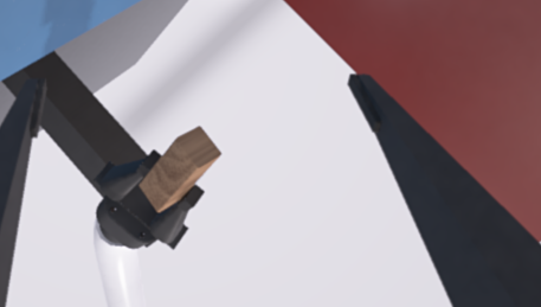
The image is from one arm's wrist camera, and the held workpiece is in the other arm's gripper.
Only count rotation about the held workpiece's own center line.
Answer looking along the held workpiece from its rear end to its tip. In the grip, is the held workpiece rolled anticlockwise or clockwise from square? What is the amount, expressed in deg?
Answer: anticlockwise, 19.5°
